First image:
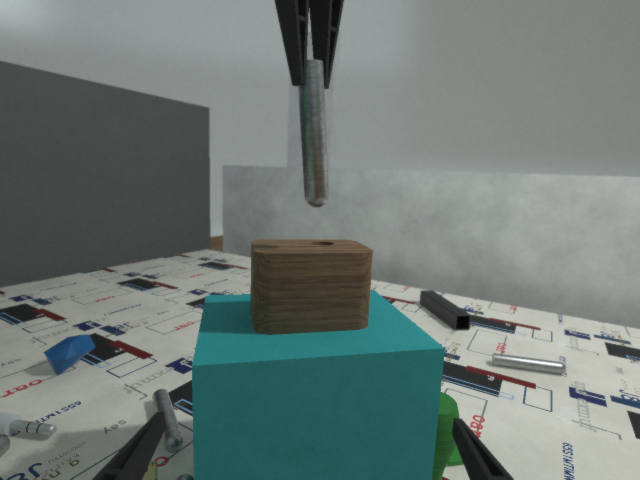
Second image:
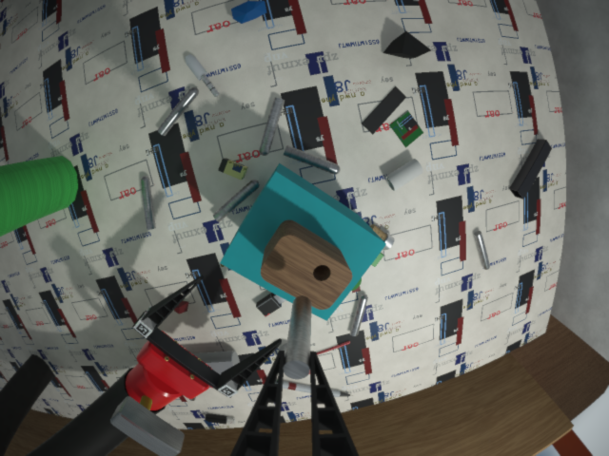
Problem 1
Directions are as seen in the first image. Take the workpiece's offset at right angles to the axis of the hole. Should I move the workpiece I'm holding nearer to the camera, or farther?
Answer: I should move it farther.
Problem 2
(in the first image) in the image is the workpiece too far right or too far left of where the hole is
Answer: too far left
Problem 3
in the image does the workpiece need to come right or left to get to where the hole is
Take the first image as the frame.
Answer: right
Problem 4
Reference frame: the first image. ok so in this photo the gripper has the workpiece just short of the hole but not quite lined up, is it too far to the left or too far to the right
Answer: too far to the left
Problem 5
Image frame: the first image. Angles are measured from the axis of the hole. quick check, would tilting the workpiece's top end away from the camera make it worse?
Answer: no
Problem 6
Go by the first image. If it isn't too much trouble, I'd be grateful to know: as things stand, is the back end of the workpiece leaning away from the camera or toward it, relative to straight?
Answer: Toward
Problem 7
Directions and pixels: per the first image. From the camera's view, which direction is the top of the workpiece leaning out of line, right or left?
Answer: Left
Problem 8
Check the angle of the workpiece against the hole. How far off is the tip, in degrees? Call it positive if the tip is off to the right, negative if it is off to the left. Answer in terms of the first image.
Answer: +5°
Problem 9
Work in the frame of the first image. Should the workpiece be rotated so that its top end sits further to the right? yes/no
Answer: yes
